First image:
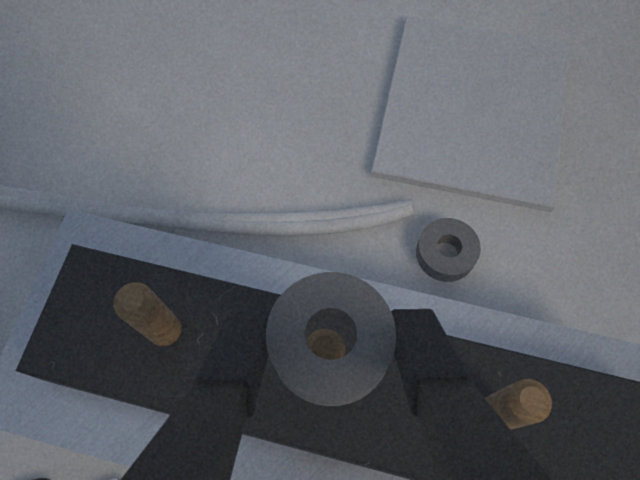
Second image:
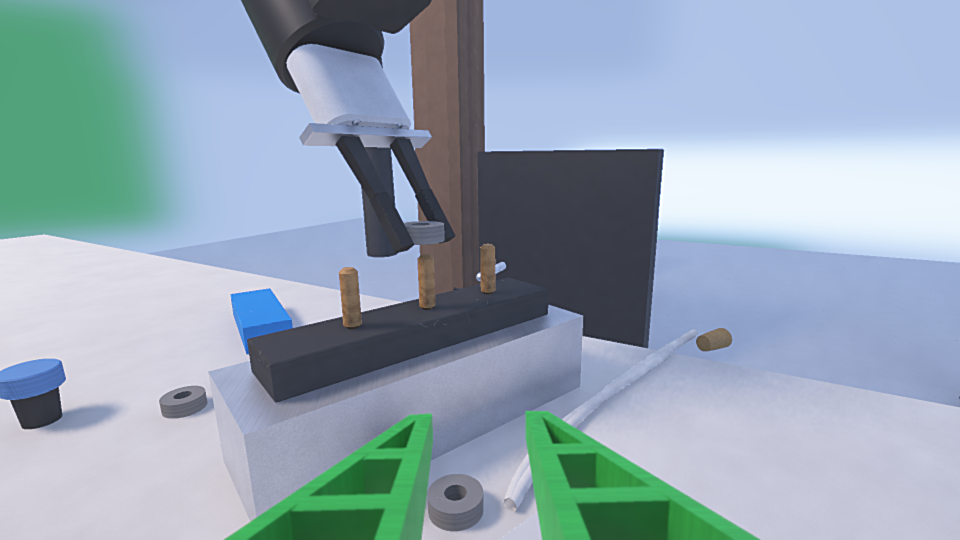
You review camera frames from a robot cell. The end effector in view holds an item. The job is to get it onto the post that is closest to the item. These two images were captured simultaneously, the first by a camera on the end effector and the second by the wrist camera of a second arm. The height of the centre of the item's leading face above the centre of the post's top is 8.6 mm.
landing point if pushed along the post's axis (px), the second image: x=422, y=255
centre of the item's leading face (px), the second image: x=421, y=240
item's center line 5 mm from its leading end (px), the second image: x=421, y=232
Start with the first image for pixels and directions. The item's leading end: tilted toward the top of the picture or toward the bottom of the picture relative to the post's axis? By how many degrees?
0°
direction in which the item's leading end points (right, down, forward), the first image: [0.02, 0.38, 0.93]
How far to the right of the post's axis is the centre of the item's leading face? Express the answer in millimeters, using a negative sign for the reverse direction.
1.4
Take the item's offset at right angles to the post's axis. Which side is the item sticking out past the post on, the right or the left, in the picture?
right
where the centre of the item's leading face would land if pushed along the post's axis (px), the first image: x=330, y=351
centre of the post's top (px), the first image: x=324, y=347
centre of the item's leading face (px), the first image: x=331, y=343
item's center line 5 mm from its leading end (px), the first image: x=330, y=338
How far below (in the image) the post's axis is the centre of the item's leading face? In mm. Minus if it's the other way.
1.0
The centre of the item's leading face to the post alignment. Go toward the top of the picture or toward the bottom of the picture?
up
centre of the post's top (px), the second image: x=425, y=255
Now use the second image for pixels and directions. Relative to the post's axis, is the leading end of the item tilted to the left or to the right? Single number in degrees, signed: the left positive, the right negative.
0
